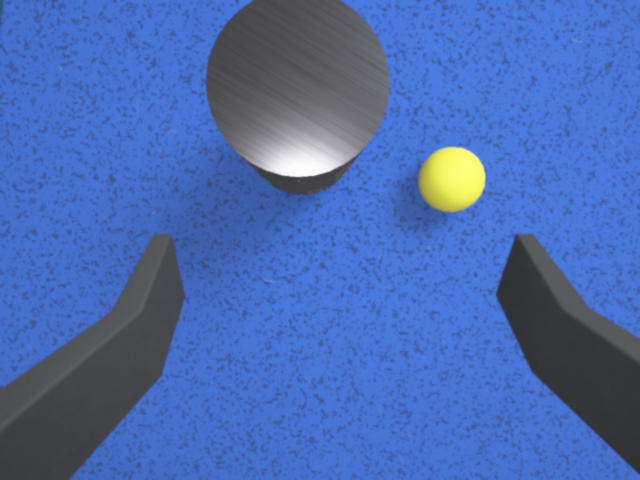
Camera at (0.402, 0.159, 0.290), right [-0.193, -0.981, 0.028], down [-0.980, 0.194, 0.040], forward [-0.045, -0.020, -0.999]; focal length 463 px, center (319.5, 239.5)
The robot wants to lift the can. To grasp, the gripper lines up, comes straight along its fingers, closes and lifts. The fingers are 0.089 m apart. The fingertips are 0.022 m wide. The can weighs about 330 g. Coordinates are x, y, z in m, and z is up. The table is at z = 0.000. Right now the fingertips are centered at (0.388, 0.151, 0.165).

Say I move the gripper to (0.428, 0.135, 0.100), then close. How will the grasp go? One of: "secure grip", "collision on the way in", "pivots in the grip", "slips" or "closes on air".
collision on the way in

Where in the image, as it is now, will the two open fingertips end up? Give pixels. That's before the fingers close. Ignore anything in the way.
(241, 146) and (459, 147)

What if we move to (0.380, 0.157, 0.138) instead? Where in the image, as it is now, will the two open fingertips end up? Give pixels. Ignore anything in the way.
(190, 286) and (459, 285)

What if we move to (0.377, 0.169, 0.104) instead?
(181, 287) and (402, 286)

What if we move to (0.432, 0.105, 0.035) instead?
(311, 147) and (472, 148)

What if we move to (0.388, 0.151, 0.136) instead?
(202, 258) and (468, 257)

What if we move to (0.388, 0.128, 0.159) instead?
(266, 248) and (575, 248)

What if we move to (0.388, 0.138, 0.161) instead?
(228, 256) and (545, 255)

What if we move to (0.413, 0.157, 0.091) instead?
(199, 194) and (407, 194)

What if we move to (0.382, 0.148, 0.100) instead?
(233, 263) and (449, 262)
